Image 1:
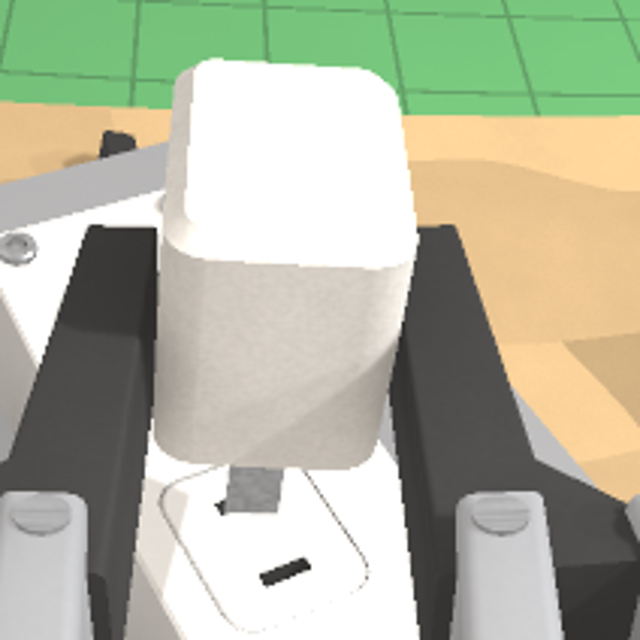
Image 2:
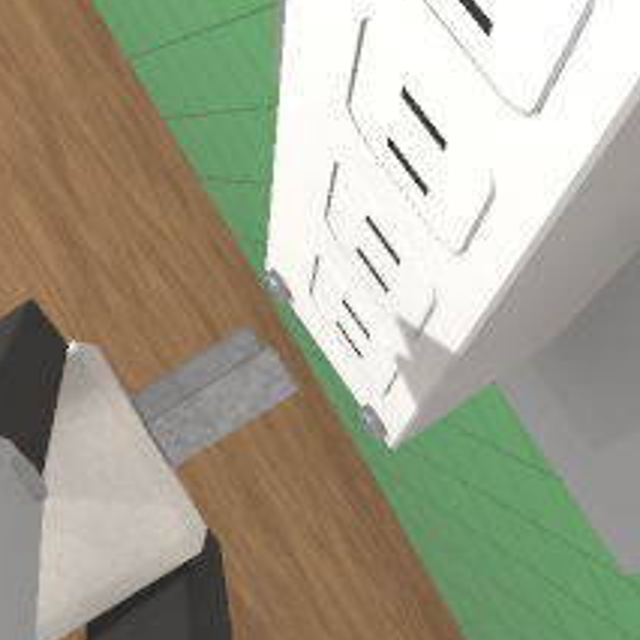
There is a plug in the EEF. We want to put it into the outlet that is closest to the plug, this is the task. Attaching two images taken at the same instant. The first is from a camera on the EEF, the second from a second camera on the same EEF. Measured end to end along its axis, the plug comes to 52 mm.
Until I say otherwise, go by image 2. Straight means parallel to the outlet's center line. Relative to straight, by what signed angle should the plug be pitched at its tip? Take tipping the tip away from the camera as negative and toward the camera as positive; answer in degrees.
-4°
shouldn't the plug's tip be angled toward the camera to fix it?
no
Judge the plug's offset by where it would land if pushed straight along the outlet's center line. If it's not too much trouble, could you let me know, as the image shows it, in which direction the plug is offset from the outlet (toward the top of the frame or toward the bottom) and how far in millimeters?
Toward the bottom of the frame, 3.3 mm
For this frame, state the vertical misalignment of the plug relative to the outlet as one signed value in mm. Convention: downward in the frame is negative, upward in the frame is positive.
-3.3 mm
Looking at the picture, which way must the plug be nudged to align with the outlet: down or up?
Up
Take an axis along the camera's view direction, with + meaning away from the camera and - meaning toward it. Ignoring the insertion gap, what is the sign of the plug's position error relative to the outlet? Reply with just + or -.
-
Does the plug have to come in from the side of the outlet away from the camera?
No
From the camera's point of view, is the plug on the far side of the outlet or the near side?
The near side
